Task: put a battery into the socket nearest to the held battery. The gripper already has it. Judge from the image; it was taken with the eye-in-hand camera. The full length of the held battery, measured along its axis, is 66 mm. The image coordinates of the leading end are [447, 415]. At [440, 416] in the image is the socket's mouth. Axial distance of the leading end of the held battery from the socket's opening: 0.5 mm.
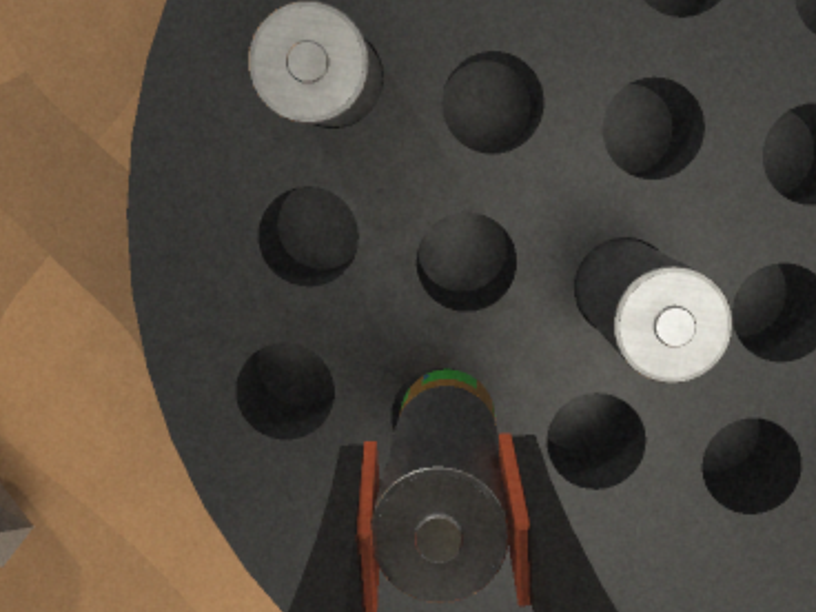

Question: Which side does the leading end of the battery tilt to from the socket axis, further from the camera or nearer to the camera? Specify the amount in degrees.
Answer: 2° further
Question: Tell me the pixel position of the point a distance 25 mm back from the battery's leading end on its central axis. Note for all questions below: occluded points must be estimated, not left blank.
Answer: [445, 451]
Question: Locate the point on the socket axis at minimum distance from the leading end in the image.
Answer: [440, 417]
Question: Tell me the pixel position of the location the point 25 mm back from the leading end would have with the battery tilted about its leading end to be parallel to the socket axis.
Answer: [450, 455]
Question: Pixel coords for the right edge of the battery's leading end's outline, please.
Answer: [494, 413]
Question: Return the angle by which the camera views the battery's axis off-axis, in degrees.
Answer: 14
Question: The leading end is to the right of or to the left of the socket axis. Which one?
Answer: right
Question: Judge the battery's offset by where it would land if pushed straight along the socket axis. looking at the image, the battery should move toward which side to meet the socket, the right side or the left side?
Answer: the left side
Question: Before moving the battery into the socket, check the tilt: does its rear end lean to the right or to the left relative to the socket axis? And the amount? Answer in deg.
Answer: 2° left
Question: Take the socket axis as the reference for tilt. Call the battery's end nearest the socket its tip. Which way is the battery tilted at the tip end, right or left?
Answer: Right
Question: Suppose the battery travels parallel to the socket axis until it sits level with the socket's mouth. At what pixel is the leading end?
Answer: [447, 414]
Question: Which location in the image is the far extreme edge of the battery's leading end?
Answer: [450, 461]
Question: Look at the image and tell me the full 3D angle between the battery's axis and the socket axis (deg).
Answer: 3
